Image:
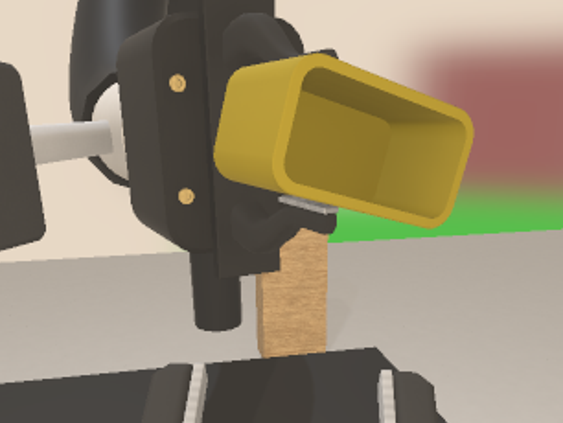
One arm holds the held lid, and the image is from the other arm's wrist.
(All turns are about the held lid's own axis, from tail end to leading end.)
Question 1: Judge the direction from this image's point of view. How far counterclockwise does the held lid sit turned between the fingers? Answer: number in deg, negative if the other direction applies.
-16
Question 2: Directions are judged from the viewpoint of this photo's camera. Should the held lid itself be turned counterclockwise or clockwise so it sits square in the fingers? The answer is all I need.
Counterclockwise
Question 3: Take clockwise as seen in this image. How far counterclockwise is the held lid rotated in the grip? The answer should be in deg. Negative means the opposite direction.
-16
